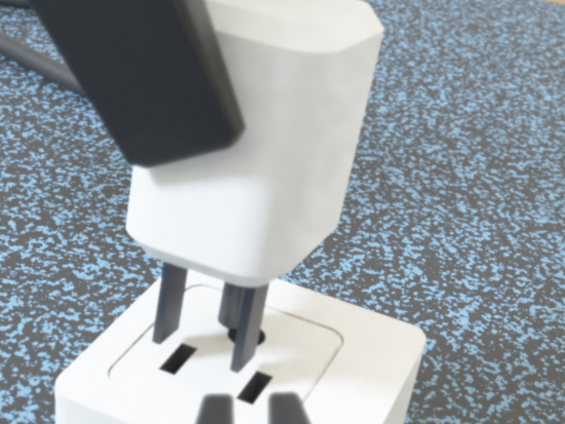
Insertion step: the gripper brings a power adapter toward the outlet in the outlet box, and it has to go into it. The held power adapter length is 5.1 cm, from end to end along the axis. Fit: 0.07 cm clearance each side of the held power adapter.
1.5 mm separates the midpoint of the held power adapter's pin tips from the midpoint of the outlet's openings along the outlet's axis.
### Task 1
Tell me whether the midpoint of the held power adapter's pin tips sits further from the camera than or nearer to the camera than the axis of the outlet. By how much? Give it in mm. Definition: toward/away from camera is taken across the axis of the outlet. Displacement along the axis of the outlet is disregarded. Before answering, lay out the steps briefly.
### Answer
Tip at (216, 338), outlet at (230, 354)
Gap along the axis ≈ 1.5 mm
Pushed straight in, it lands at (215, 345)
Its miss has a component of 7.6 px further from the camera
Scale that way ≈ 3.98 px/mm
Offset = 7.6 / 3.98 = 1.9 mm
So: Further, 1.9 mm
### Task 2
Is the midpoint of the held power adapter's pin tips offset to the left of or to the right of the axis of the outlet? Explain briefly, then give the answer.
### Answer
Tip at (216, 338), outlet at (230, 354)
Gap along the axis ≈ 1.5 mm
Pushed straight in, it lands at (215, 345)
Its miss has a component of 15.7 px to the left
Scale that way ≈ 6.52 px/mm
Offset = 15.7 / 6.52 = 2.4 mm
So: Left
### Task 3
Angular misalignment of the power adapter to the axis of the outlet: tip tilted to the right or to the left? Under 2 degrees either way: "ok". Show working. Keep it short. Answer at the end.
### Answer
Tip at (216, 338)
30 mm back along its center line: (251, 150)
If it were straight, that would be at (236, 161)
The difference has a component of 13.6 px to the right
At about 7.3 px/mm, that's 13.6 / 7.3 = 1.9 mm
Its tail end leans asin(1.9 / 30) = 4° that way, so its tip points to the left
So: Left
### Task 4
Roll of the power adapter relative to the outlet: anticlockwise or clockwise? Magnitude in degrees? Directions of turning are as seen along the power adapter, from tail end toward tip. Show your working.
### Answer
Across its tip, its midline runs from (175, 323) to (259, 353)
Matched to the outlet, that would run from (175, 323) to (258, 353)
So it's rolled about 1° anticlockwise
So: Anticlockwise, 1 degree
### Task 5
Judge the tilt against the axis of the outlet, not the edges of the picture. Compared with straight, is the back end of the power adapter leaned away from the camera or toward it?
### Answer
Away from the camera
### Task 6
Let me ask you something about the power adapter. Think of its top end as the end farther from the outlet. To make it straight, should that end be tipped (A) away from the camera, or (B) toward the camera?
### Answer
B
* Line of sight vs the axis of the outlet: 52 degrees
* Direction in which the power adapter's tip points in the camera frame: [-0.17, 0.87, 0.47]
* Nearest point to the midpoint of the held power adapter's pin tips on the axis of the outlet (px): (231, 347)
